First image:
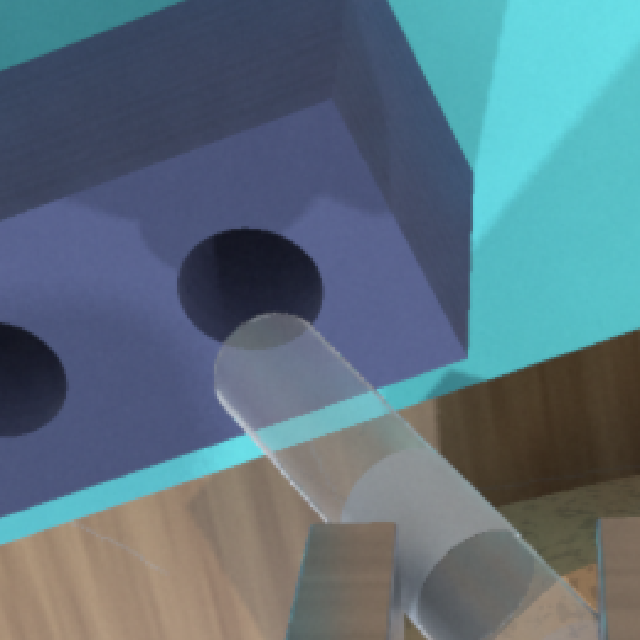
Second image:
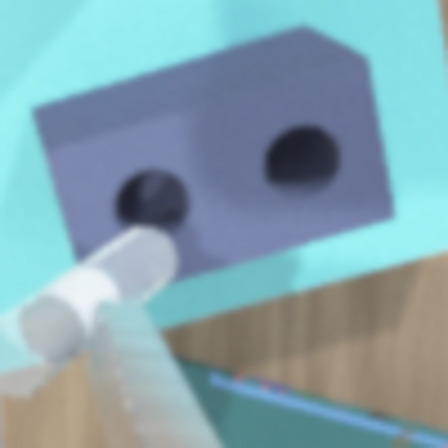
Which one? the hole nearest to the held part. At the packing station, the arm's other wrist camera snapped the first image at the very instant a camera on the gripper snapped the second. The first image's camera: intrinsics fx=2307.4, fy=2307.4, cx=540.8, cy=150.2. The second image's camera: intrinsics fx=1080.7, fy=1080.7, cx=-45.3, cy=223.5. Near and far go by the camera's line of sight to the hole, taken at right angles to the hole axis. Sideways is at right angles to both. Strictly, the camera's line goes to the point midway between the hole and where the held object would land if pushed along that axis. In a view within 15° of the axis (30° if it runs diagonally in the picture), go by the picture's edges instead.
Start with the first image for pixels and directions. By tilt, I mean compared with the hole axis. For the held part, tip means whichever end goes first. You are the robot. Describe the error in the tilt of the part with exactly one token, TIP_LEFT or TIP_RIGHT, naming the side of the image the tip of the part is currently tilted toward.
TIP_LEFT
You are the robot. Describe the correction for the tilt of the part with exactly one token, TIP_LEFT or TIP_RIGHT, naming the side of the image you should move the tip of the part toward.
TIP_RIGHT
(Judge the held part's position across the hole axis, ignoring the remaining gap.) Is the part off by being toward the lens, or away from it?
Toward the lens, 3 mm.
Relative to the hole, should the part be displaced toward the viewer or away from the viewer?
Away from the viewer
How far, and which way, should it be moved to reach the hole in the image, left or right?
2 mm left
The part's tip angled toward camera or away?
away
